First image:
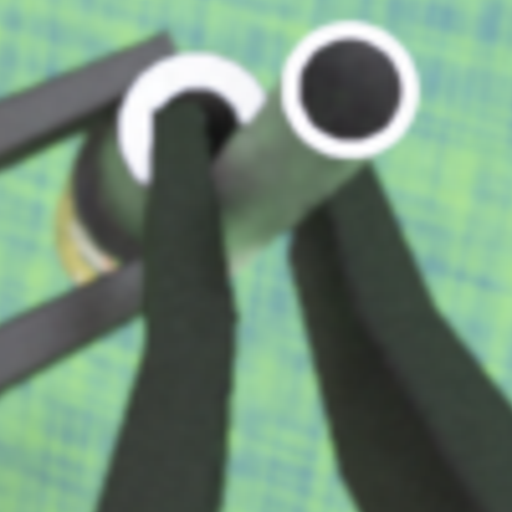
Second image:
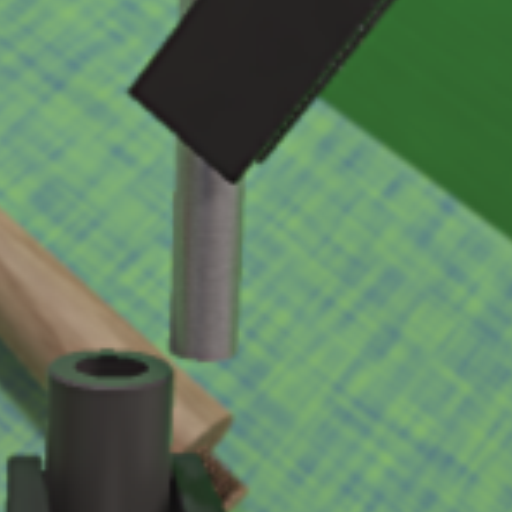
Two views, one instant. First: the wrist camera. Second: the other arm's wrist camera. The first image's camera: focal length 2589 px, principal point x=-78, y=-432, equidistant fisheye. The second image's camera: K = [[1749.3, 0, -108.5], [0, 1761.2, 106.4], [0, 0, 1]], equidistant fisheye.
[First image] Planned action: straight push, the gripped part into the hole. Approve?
No. Move the gripped part 0.7 mm left and 10.3 mm toward the top of the picture. Then guide it straight in.
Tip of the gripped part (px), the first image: x=211, y=238
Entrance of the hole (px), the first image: x=197, y=129
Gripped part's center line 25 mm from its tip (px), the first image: x=245, y=203
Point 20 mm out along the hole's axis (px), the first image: x=221, y=92
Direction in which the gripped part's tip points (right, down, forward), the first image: [0.00, 0.36, 0.93]
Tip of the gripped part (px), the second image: x=203, y=351
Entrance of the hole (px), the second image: x=111, y=366
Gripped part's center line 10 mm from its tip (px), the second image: x=206, y=262
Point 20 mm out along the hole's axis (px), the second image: x=116, y=189
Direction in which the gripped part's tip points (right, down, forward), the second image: [0.00, 0.99, 0.16]
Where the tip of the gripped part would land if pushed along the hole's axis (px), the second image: x=201, y=375
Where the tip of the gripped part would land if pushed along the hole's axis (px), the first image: x=208, y=242
